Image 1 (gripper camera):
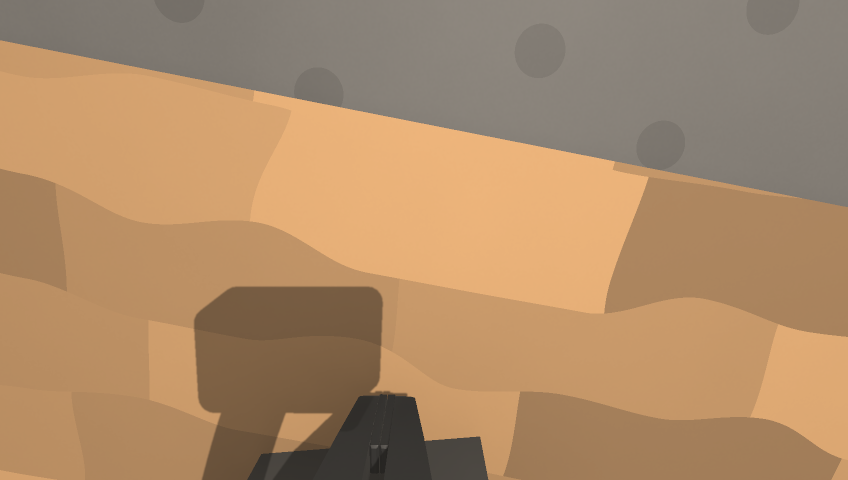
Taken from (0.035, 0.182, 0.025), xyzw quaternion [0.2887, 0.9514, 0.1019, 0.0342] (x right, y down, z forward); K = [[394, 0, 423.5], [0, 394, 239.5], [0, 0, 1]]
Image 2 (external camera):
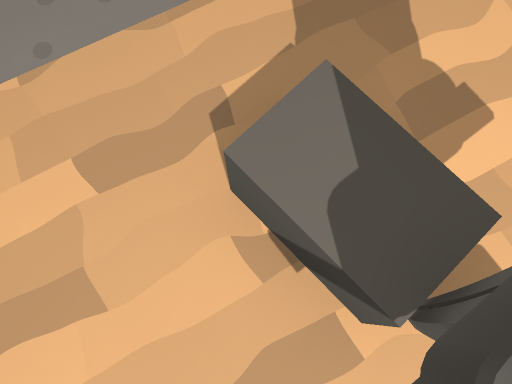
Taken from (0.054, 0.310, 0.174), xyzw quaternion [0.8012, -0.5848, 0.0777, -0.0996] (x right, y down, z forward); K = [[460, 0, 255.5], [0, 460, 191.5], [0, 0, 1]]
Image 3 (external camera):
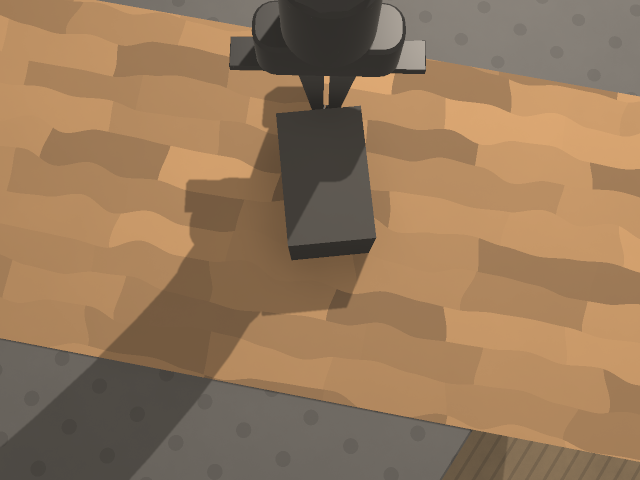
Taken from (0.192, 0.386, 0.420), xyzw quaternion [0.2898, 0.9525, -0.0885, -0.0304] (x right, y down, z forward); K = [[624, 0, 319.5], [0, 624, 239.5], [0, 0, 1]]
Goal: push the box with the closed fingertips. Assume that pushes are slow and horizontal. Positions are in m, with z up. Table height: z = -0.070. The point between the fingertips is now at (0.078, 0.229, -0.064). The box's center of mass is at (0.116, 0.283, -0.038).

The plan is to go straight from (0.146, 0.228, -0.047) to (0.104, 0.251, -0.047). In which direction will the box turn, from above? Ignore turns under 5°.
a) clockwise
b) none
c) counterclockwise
a
